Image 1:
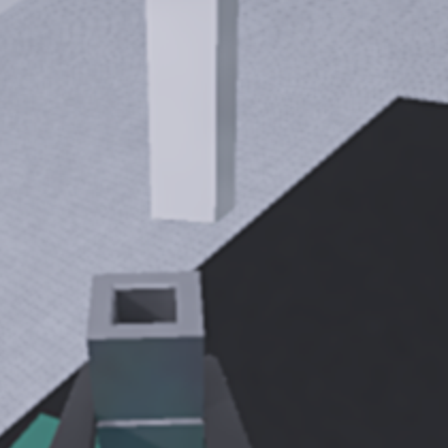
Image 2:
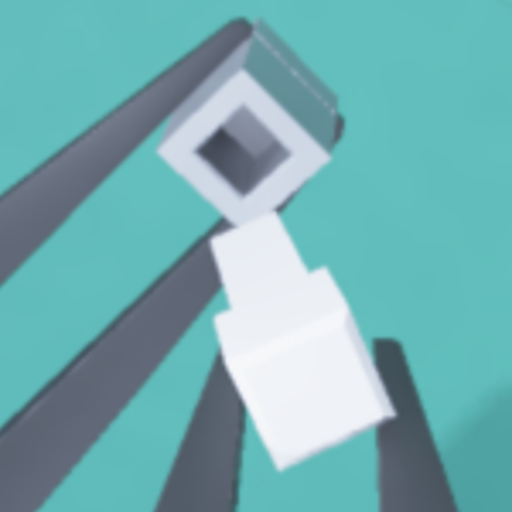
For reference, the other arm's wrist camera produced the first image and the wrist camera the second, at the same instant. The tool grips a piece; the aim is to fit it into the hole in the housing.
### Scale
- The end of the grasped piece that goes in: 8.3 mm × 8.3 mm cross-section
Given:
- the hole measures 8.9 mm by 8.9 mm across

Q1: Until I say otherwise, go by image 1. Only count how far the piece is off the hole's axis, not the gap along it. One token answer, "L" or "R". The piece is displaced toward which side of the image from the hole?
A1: R
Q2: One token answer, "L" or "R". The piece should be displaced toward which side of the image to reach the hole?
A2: L
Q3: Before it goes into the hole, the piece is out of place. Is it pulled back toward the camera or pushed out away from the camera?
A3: Pulled back
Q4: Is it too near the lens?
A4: Yes
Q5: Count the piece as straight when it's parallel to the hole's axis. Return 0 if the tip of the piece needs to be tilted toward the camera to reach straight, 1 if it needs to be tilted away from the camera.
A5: 1
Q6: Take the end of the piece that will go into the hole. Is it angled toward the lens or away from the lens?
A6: Toward the lens
